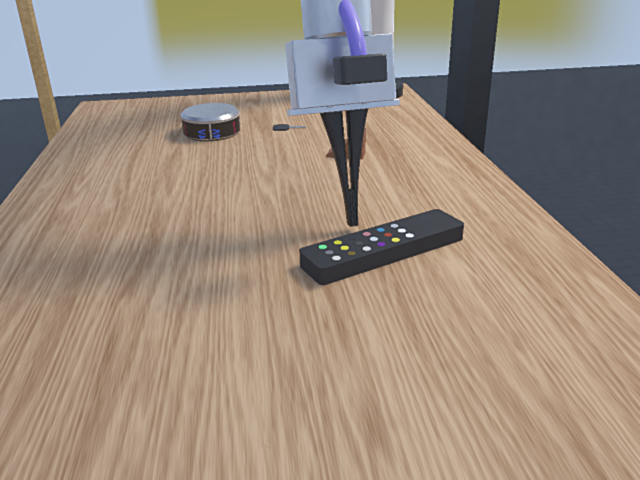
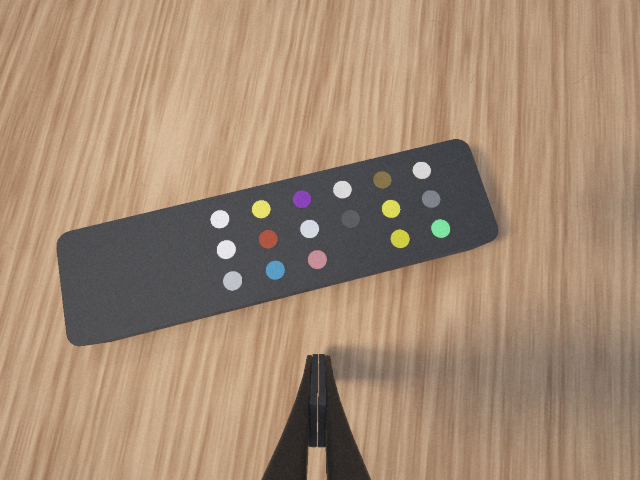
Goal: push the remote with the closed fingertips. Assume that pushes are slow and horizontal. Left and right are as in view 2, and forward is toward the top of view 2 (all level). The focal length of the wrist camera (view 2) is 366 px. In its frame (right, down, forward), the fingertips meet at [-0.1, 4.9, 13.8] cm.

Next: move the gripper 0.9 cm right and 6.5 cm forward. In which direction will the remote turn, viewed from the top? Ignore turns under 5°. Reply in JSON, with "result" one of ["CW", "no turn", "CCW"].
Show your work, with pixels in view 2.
The push goes from [318, 370] to [340, 205].
In view 2, it goes mostly up.
The center of mass is at [280, 241].
The push's line passes right of the center of mass.
Pushing up, right of the center of mass, turns it counterclockwise.
Answer: {"result": "CCW"}
